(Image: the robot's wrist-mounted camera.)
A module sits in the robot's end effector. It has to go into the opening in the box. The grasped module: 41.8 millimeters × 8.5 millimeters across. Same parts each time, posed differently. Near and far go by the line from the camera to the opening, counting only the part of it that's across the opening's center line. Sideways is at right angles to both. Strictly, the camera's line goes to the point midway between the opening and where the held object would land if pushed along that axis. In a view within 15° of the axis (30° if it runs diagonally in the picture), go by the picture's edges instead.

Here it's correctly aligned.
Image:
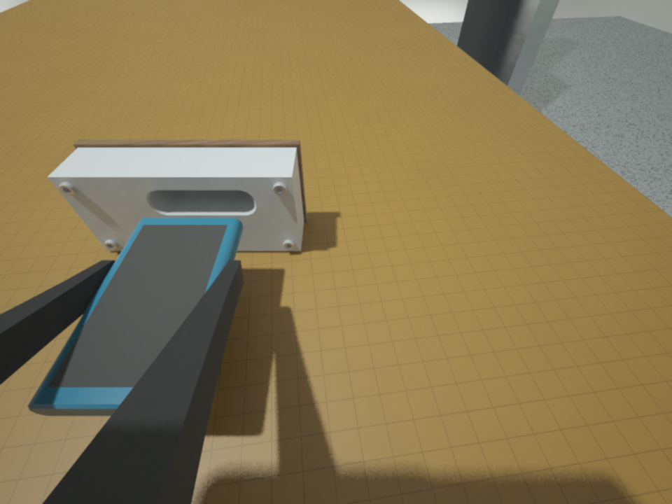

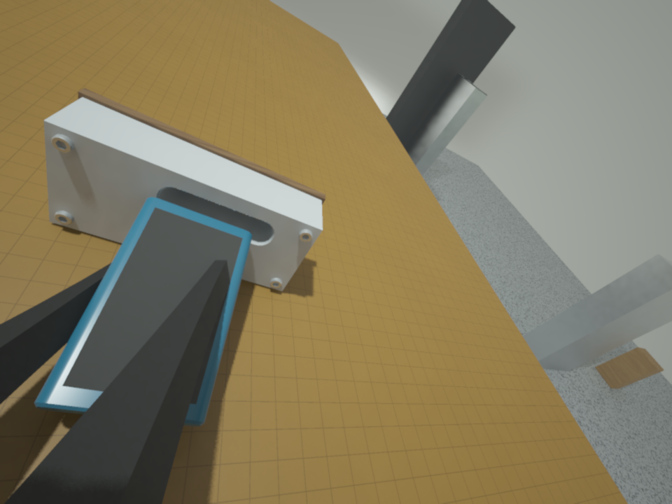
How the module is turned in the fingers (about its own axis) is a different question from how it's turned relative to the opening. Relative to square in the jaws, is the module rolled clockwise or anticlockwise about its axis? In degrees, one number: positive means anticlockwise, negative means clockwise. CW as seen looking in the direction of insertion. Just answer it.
-30
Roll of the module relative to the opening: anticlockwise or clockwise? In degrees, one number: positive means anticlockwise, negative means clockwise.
-1
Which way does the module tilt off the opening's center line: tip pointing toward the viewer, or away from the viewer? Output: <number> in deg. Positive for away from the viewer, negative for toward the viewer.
-13
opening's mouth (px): (218, 218)
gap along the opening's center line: 1.2 mm

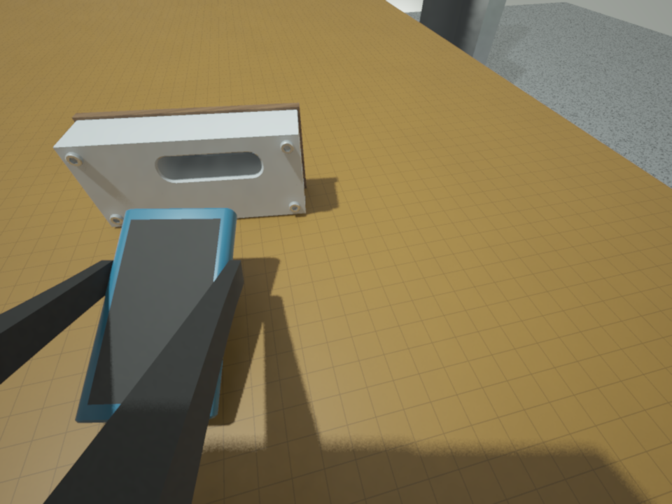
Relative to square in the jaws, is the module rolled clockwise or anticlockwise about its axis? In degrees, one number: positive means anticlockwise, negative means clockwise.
-1
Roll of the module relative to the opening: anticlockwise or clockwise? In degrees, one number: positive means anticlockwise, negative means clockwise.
0
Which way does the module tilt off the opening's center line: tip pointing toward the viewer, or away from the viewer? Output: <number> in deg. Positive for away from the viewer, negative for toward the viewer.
-20
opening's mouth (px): (210, 167)
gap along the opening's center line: 30.3 mm

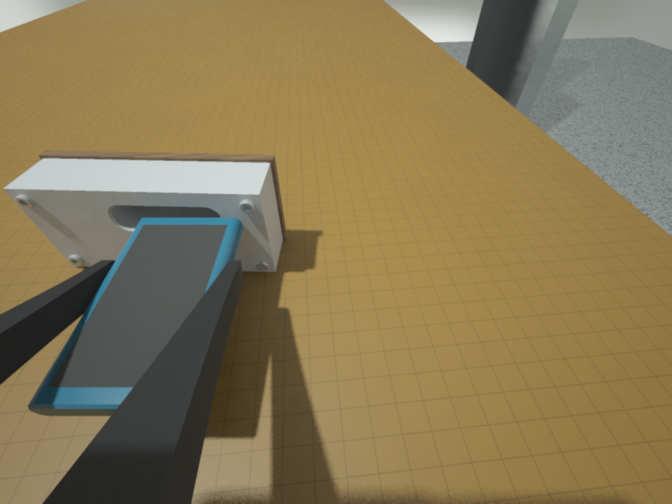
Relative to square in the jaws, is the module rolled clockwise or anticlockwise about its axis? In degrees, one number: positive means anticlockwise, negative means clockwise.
0
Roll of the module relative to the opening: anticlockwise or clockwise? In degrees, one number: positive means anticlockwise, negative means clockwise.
0
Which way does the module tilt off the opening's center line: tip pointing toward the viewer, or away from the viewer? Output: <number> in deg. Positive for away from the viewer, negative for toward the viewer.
0
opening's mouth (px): (166, 219)
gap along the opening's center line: 1.0 mm
